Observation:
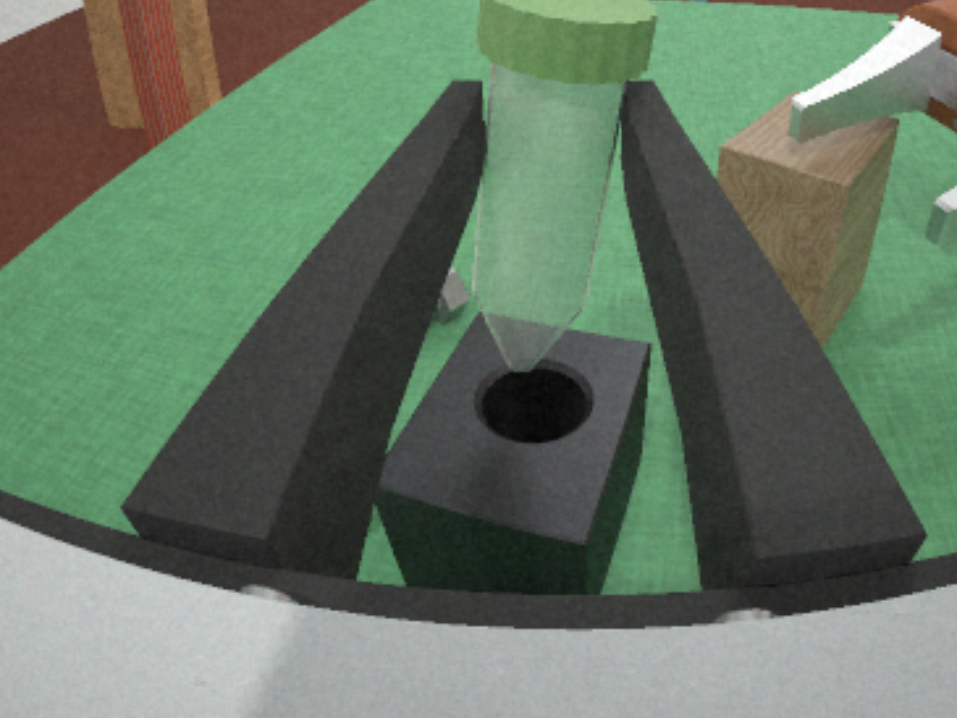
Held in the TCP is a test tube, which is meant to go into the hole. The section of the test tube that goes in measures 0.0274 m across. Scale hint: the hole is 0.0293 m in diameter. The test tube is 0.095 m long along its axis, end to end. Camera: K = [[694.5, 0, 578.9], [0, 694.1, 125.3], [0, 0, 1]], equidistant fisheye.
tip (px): (520, 363)
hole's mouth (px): (533, 398)
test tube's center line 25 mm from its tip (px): (530, 288)
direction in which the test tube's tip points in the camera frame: [-0.14, 0.90, 0.41]
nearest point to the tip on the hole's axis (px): (531, 354)
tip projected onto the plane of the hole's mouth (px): (523, 407)

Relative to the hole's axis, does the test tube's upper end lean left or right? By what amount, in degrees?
8° right

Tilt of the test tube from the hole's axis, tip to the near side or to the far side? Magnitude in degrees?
1° to the far side

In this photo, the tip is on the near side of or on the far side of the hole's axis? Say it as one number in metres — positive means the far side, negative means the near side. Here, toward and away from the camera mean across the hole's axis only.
-0.003
